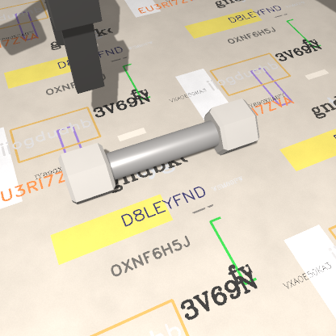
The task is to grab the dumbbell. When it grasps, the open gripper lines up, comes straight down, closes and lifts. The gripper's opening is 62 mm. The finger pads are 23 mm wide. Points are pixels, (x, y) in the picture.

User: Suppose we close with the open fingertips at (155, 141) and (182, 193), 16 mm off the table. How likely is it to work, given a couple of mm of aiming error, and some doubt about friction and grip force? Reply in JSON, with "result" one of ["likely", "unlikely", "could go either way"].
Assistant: {"result": "likely"}
